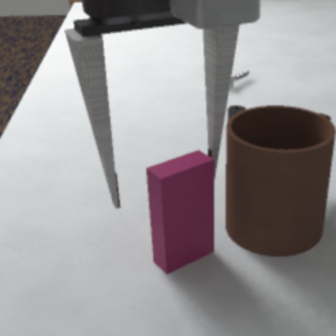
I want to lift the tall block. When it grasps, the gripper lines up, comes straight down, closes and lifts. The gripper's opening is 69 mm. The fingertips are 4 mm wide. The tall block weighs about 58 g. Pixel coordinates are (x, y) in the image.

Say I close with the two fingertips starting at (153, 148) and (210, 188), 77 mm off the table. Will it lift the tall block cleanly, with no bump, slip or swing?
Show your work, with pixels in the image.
Way in: clear.
The fingers overlap it by 4 mm from their tips.
Width at the pads: 17 mm
Once gripped, the pads press on it head-on.
Weight: about 58 g
Center of mass: (182, 212), 1 mm horizontally from the middle of where it's gripped
The pads can hold that.
Answer: Yes.
